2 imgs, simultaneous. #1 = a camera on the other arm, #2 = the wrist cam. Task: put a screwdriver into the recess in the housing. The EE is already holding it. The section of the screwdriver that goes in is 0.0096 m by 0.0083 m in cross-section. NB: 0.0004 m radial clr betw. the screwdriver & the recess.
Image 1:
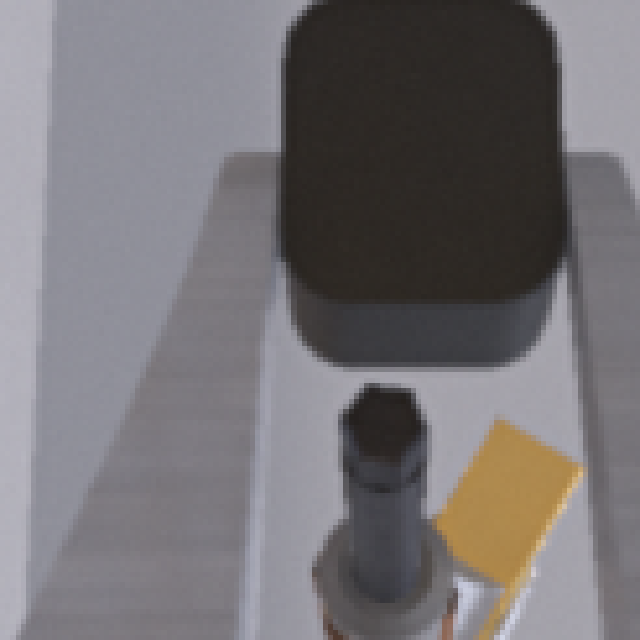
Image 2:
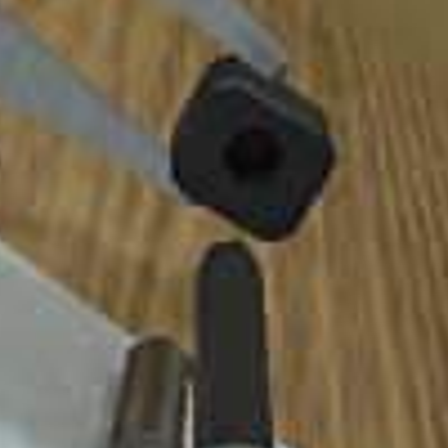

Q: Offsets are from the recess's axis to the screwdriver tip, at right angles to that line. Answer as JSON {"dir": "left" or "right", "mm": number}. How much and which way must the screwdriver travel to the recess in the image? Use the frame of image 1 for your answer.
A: {"dir": "right", "mm": 4}
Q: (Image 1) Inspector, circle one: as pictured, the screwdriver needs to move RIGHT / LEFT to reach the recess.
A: Right
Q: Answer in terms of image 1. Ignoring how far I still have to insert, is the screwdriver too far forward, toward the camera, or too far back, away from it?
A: It's too far forward.
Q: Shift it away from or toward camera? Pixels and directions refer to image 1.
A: Away
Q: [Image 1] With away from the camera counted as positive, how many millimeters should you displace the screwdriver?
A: 3 mm
